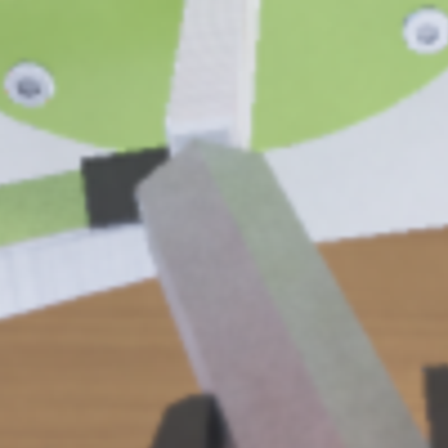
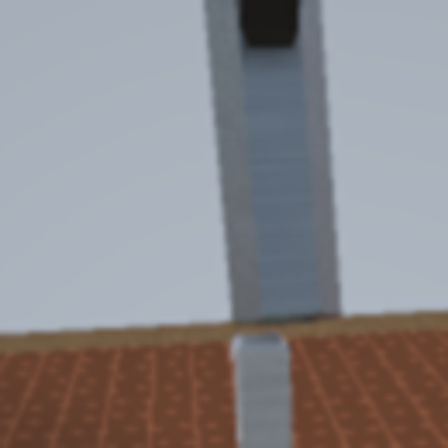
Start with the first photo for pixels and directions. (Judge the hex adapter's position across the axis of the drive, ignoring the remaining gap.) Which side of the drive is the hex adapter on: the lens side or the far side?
the far side
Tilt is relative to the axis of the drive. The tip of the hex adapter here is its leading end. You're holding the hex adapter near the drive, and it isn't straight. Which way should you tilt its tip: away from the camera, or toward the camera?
toward
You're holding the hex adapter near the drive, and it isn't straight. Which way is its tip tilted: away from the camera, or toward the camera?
away
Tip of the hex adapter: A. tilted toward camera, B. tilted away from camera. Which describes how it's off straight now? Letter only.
B
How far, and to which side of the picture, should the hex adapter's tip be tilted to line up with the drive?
17° to the right
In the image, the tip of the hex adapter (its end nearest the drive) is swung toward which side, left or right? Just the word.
left
